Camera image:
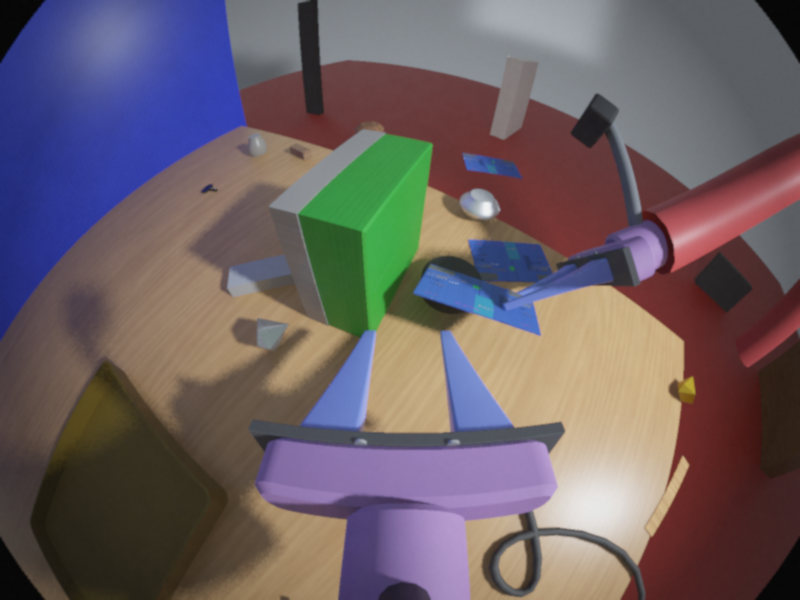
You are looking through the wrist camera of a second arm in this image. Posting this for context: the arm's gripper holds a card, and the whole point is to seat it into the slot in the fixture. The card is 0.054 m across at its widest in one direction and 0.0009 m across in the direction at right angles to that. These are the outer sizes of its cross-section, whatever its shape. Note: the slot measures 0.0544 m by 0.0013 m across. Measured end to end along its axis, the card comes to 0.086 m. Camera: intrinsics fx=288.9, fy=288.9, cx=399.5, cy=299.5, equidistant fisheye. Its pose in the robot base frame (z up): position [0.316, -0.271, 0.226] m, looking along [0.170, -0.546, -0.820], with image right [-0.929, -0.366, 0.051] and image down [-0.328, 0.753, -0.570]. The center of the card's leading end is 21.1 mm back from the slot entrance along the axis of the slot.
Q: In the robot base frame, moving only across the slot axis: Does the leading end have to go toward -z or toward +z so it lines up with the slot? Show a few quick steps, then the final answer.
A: Move toward the bottom of the picture ≈ -4.1 mm, along [0.00, 0.76, -0.64]
Move further from the camera ≈ -18.8 mm, along [0.00, -0.64, -0.76]
z: -4.1 × -0.64 + -18.8 × -0.76 = 16.9 mm
=> +z

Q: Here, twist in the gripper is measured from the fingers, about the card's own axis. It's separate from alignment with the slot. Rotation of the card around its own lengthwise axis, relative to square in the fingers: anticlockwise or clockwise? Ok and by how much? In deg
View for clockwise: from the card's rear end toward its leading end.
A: 24 degrees anticlockwise

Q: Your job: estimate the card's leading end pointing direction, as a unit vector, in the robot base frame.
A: [1.00, 0.02, 0.00]

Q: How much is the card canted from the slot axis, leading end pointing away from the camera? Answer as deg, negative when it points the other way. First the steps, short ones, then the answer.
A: If it were straight, the card would be seen about 83° from end-on
It's seen about 84° from end-on
Its rear end leans 84 - 83 = 1° further from the camera, so its leading end points nearer to the camera
=> -1

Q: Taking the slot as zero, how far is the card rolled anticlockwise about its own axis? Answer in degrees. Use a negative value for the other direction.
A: -26

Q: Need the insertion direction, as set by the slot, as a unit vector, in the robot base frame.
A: [1.00, 0.00, 0.00]

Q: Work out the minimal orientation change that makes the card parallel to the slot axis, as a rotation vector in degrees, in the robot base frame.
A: [0, 0, -1]

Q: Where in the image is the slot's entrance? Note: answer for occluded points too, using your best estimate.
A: (391, 260)

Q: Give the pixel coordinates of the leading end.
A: (422, 276)

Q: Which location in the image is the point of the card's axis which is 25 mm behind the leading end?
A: (456, 287)

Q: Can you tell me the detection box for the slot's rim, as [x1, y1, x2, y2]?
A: [374, 234, 405, 290]

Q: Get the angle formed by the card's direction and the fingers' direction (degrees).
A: 38

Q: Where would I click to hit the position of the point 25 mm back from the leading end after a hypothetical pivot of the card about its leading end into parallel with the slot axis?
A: (456, 288)

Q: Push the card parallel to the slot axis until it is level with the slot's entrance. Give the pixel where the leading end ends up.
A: (395, 267)
